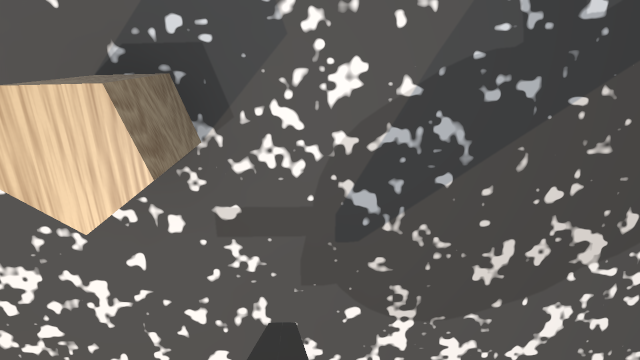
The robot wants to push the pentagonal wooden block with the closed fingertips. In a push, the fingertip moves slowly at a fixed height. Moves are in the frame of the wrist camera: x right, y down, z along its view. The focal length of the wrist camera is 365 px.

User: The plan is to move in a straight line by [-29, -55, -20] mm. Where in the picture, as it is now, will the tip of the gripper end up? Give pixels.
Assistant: [160, 150]

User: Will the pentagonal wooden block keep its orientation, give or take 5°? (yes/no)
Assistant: no

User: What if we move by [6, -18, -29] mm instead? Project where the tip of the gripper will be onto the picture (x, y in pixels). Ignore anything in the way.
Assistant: [297, 308]

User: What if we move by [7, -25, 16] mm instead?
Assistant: [307, 244]

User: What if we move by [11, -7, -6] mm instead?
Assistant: [318, 316]

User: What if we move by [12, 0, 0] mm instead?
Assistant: [320, 333]
